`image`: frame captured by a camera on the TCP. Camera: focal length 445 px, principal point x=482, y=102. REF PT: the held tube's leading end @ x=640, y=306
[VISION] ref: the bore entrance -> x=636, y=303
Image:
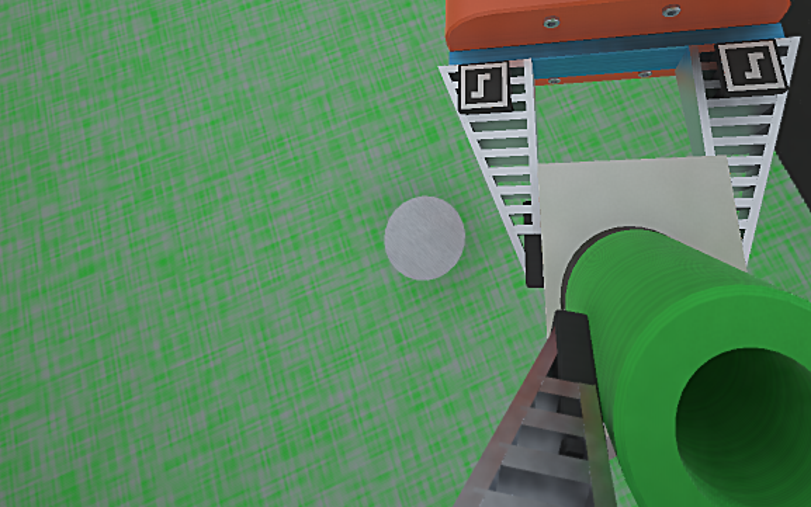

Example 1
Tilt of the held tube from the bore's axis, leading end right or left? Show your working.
Leading end at x=640, y=306
30 mm back along its center line: x=695, y=365
If it were straight, that would be at x=671, y=336
The difference has a component of 20.9 px right
At about 6.47 px/mm, that's 20.9 / 6.47 = 3.2 mm
Its tail end leans asin(3.2 / 30) = 6° that way, so its leading end points left
Answer: Left
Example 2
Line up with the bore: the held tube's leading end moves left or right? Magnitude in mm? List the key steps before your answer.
Leading end at x=640, y=306, bore at x=636, y=303
Gap along the axis ≈ 3.2 mm
Pushed straight in, it lands at x=638, y=303
Its miss has a component of 2.2 px right
Scale that way ≈ 4.42 px/mm
Offset = 2.2 / 4.42 = 0.5 mm
Answer: 0.5 mm left
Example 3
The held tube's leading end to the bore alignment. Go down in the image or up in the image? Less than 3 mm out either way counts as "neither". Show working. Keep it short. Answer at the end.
Leading end at x=640, y=306, bore at x=636, y=303
Gap along the axis ≈ 3.2 mm
Pushed straight in, it lands at x=638, y=303
Its miss has a component of 0.4 px down in the image
Scale that way ≈ 4.61 px/mm
Offset = 0.4 / 4.61 = 0.1 mm
Answer: neither
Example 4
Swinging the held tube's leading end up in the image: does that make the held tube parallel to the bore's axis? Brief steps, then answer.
Leading end at x=640, y=306
30 mm back along its center line: x=695, y=365
If it were straight, that would be at x=671, y=336
The difference has a component of 29.0 px down in the image
At about 6.84 px/mm, that's 29.0 / 6.84 = 4.2 mm
Its tail end leans asin(4.2 / 30) = 8° that way, so its leading end points up in the image
Answer: No
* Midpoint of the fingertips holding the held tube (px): x=683, y=348
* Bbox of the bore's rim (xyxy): [560, 226, 716, 388]
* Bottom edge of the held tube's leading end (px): x=644, y=386
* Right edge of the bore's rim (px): x=716, y=305
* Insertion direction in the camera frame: [0.17, 0.27, 0.95]
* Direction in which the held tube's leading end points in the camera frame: [0.06, 0.13, 0.99]
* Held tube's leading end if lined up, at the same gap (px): x=638, y=305
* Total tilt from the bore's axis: 10 degrees
